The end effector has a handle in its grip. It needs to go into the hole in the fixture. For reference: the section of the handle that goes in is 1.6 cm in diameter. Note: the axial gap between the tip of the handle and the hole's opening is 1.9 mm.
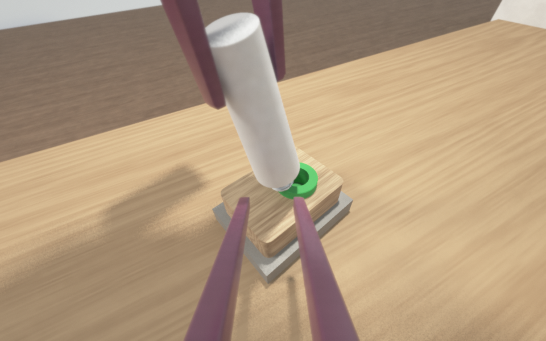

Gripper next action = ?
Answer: Tilt the handle's upper end 9° to the right and 10° further from the camera, pivoting on its tip. Shift the handle 9.5 mm to the right and 5.6 mm further from the camera. Then slide it straight in.
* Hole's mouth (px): (296, 176)
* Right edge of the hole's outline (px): (309, 176)
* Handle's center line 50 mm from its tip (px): (261, 124)
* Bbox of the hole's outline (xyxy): [283, 167, 309, 186]
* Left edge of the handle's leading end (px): (270, 181)
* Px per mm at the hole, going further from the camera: 1.2
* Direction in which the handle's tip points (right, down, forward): [0.21, 0.53, 0.82]
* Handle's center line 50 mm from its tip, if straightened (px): (279, 110)
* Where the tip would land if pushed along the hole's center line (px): (281, 182)
